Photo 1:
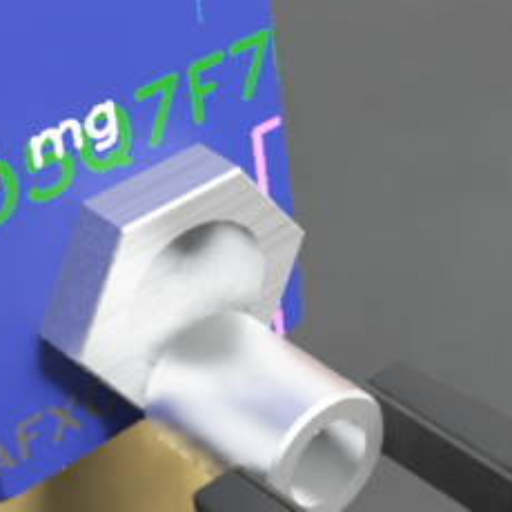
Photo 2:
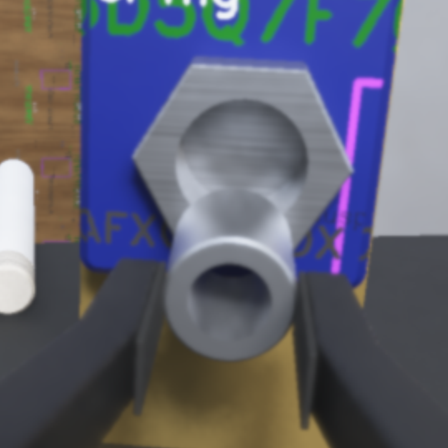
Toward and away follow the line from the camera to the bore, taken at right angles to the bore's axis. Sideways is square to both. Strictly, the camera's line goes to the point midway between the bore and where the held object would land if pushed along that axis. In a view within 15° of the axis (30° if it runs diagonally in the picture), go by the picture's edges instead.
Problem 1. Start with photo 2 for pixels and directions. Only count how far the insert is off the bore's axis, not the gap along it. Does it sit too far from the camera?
Yes.

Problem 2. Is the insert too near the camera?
No
